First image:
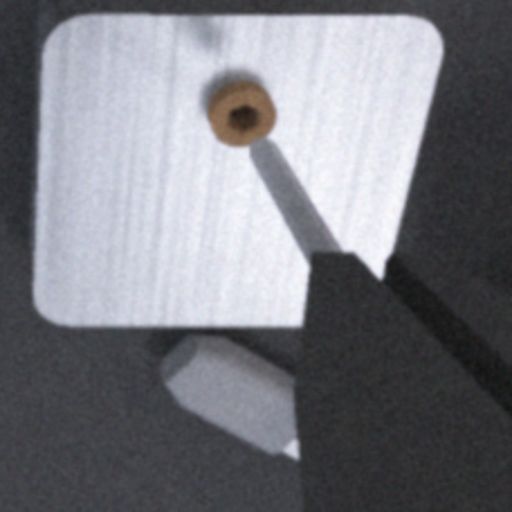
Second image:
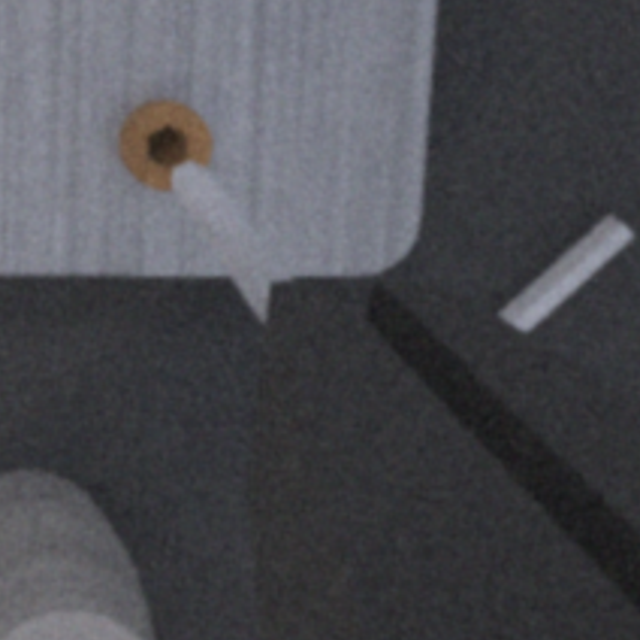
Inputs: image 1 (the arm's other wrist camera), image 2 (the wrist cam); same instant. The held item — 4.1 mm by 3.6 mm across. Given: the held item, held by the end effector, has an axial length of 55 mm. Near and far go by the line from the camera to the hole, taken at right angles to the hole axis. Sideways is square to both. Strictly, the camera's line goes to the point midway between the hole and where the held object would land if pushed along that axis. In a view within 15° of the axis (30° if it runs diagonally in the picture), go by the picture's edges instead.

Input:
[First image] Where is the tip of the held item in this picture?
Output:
(261, 148)
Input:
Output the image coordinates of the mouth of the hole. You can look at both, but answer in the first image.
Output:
(243, 119)
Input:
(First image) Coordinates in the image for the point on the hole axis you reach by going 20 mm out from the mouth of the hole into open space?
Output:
(277, 198)
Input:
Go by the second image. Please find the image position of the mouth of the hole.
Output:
(168, 147)
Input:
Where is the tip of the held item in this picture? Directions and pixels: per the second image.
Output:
(188, 178)
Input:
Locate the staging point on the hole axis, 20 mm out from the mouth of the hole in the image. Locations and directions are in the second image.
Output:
(218, 190)
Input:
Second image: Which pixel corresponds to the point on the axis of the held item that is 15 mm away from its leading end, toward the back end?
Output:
(230, 236)
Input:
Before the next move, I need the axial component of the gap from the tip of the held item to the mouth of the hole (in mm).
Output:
9.8
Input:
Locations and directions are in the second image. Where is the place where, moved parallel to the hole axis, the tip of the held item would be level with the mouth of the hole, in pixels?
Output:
(166, 158)
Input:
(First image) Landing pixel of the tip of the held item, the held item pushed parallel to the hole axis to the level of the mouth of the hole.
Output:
(246, 112)
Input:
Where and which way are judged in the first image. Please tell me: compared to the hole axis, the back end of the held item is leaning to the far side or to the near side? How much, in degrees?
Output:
8° to the near side
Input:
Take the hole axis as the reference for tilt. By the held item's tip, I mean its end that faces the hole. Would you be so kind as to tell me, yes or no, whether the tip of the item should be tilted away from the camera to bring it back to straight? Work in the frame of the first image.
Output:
No
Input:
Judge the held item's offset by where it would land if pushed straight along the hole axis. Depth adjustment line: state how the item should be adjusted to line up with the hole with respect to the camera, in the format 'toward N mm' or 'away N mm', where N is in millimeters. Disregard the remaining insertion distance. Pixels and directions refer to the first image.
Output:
away 1.0 mm
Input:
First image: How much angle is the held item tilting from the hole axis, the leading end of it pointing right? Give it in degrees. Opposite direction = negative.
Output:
-3
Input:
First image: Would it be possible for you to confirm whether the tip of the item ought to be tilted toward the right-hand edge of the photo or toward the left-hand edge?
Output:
It ought to be tilted toward the right-hand edge.
